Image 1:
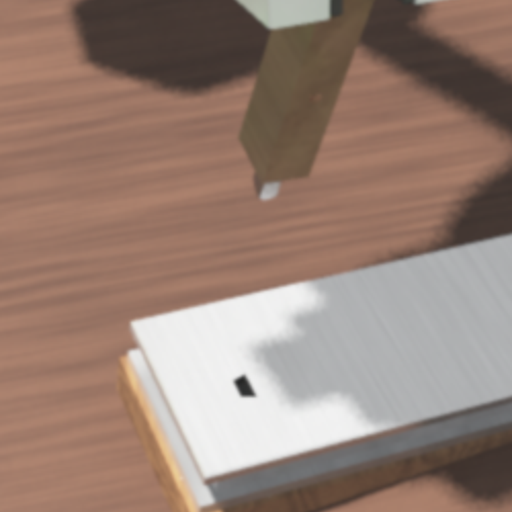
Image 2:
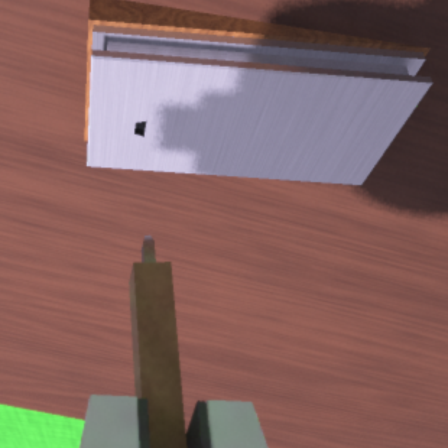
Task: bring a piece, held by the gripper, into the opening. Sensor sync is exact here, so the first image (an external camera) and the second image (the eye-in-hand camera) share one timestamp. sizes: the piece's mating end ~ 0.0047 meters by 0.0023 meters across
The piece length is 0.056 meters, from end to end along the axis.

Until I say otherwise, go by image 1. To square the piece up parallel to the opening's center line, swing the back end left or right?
Left
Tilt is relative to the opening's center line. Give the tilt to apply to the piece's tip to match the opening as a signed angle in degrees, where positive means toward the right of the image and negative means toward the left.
+6.3°
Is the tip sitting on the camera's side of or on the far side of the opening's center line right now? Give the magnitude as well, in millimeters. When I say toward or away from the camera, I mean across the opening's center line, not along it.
Far side, 6.2 mm
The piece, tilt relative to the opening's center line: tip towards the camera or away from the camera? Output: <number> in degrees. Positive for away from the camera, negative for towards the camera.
+2.6
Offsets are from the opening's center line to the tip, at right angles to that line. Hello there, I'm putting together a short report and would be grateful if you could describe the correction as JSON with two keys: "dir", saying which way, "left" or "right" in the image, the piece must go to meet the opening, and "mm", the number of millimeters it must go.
{"dir": "right", "mm": 2.8}
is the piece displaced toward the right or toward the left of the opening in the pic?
toward the left
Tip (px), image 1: (260, 194)
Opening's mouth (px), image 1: (243, 386)
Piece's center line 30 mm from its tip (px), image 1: (309, 49)
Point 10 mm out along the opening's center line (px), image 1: (251, 348)
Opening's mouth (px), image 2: (140, 128)
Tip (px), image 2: (146, 237)
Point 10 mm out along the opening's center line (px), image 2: (140, 159)
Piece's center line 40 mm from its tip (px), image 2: (159, 422)
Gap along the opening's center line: 38.2 mm
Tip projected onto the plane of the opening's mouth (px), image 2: (146, 107)
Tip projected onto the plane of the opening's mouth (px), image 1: (232, 356)
